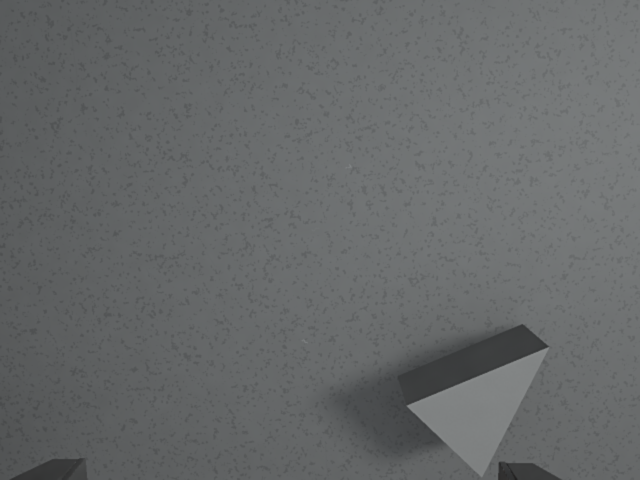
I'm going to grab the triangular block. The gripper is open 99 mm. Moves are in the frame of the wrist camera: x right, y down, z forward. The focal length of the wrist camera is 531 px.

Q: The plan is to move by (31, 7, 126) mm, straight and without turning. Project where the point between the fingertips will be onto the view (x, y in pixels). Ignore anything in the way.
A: (369, 370)

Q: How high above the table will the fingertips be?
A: 17 mm

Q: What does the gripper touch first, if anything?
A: The triangular block
